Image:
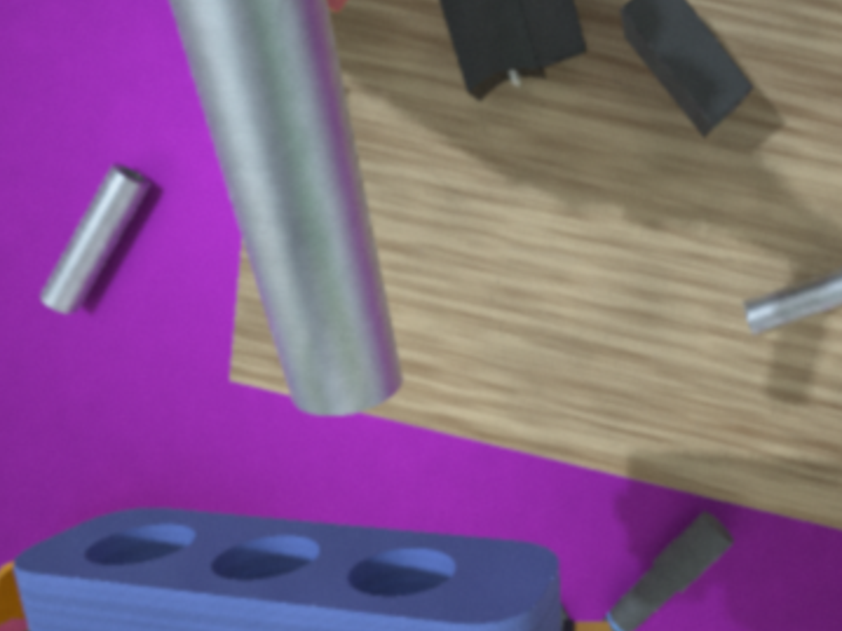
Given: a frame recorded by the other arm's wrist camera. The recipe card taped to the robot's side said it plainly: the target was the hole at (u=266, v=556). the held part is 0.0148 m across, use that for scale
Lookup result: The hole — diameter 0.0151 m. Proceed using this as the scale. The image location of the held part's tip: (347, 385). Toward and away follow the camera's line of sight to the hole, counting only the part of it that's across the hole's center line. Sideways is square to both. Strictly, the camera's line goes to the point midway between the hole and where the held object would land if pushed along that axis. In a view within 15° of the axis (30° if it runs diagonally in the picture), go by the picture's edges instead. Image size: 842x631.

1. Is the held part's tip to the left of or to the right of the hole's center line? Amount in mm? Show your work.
Tip at (347, 385), hole at (266, 556)
Gap along the axis ≈ 26.7 mm
Pushed straight in, it lands at (365, 564)
Its miss has a component of 97.7 px to the right
Scale that way ≈ 7.21 px/mm
Offset = 97.7 / 7.21 = 13.6 mm
Answer: 13.6 mm right

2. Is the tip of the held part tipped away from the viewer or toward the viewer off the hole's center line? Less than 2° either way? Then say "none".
Away

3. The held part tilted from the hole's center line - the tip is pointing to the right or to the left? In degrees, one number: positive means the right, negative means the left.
8

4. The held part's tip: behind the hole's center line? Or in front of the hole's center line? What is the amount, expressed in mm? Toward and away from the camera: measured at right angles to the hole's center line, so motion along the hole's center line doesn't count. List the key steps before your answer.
Tip at (347, 385), hole at (266, 556)
Gap along the axis ≈ 26.7 mm
Pushed straight in, it lands at (365, 564)
Its miss has a component of 22.7 px toward the viewer
Scale that way ≈ 2.78 px/mm
Offset = 22.7 / 2.78 = 8.2 mm
Answer: 8.2 mm in front
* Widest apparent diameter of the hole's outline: 110 px
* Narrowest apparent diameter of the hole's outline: 40 px
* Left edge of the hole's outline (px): (210, 565)
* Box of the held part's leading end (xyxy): [291, 358, 402, 415]
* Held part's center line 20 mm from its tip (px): (311, 243)
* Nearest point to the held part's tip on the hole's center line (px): (241, 382)
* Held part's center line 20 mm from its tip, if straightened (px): (332, 232)
